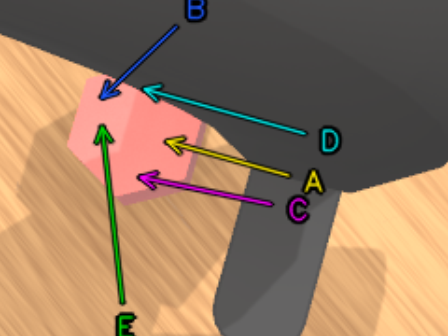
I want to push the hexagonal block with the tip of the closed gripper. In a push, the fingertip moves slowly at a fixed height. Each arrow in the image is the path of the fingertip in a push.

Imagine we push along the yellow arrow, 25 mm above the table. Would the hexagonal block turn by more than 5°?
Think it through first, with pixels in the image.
The push goes from (288, 175) to (167, 141).
In the image, it goes mostly left.
The center of mass is at (139, 135).
The push's line passes through the center of mass.
Pushing left, through the center of mass, slides it with almost no turn.
Answer: No
